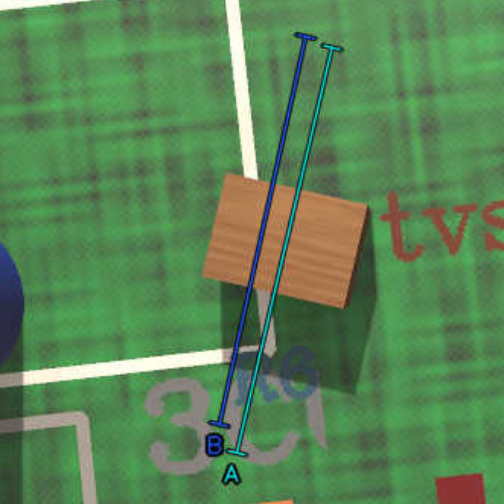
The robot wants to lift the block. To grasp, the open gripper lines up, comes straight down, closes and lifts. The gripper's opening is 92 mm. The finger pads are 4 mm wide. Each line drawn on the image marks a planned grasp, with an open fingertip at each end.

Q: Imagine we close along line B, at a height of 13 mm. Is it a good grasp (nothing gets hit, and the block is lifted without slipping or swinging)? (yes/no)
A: yes
